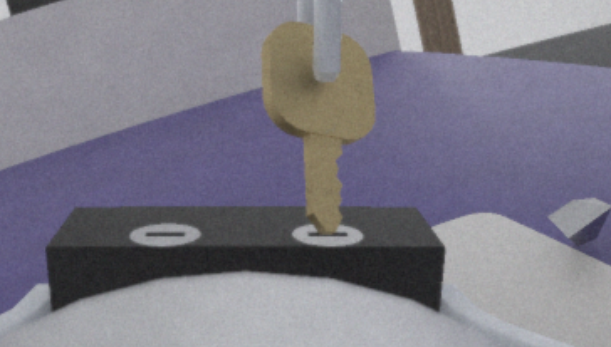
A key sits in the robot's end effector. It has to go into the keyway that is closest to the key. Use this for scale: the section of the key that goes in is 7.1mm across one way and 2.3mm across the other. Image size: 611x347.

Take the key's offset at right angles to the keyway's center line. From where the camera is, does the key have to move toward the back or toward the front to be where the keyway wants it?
back
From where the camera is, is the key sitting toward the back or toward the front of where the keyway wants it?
front
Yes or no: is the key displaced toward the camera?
Yes
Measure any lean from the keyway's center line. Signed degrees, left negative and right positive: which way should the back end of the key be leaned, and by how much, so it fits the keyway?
+4.6°
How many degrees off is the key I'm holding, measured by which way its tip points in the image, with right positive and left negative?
4.6°
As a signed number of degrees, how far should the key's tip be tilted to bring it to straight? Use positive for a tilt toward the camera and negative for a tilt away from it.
-32.7°
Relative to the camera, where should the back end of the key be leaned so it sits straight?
Toward the camera
